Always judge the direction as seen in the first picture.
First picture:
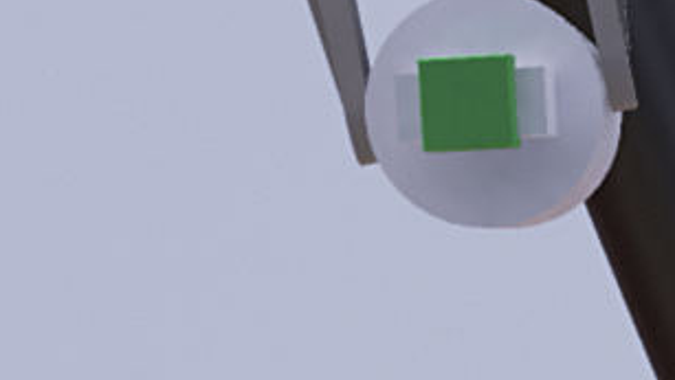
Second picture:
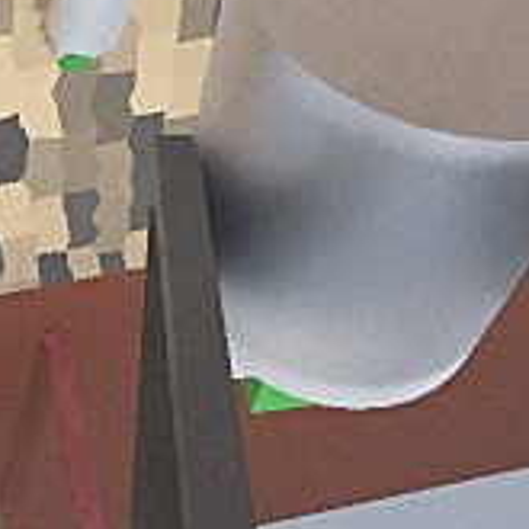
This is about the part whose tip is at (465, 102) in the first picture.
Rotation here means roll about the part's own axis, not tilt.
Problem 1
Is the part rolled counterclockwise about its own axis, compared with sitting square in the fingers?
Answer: No
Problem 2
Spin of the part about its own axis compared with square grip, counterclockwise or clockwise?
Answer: Clockwise
